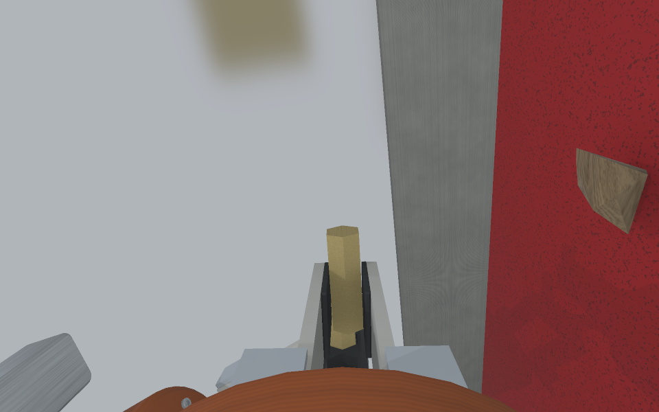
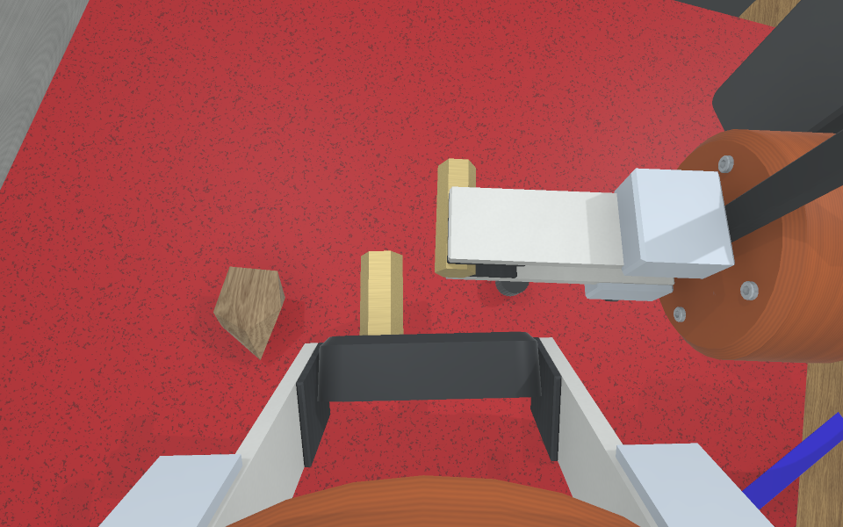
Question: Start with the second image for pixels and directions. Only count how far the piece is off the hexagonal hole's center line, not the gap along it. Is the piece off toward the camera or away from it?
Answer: away

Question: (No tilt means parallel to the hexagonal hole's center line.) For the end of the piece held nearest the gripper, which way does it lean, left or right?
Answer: right

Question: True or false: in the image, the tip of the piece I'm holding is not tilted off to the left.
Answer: False

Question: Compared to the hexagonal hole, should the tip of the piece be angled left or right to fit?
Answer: Right.

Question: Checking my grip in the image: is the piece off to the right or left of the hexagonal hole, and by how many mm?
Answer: Right, 5 mm

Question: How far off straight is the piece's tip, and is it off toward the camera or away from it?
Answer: 2°, toward the camera
